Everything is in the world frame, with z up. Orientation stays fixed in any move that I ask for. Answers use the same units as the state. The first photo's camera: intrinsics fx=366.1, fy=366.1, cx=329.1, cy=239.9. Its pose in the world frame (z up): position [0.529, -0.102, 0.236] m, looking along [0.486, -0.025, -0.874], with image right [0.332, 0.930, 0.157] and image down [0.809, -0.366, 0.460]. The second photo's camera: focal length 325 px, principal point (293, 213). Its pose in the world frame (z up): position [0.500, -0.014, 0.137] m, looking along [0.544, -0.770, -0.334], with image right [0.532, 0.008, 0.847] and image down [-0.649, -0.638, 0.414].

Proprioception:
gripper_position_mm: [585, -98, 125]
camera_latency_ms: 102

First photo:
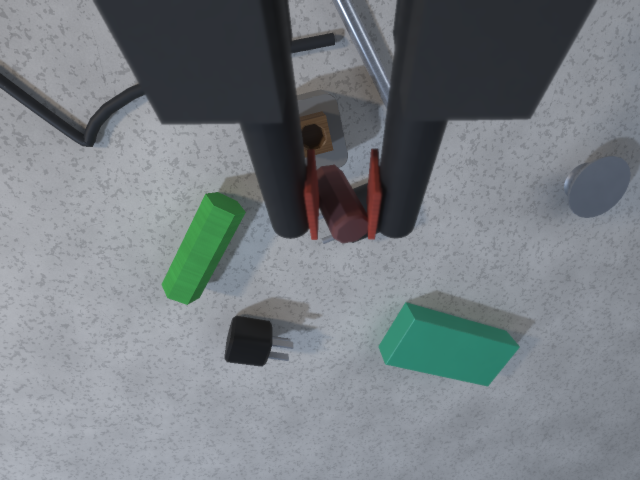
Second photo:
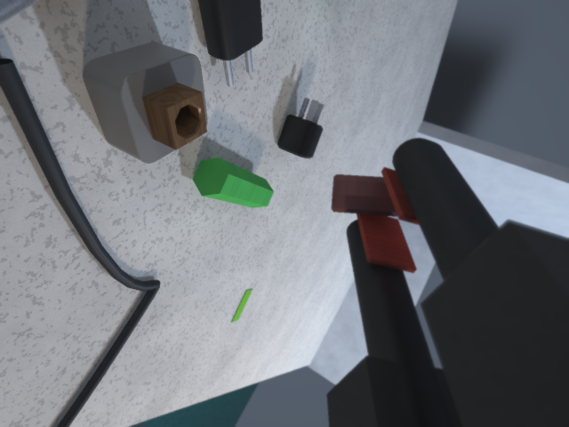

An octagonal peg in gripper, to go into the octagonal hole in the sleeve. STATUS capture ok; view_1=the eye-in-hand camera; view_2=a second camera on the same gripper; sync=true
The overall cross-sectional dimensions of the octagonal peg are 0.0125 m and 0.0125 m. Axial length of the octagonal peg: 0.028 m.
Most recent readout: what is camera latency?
102 ms
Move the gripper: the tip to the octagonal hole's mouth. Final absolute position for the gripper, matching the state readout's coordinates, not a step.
[586, -95, 55]
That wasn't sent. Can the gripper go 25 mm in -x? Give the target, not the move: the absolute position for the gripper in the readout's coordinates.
[560, -98, 125]
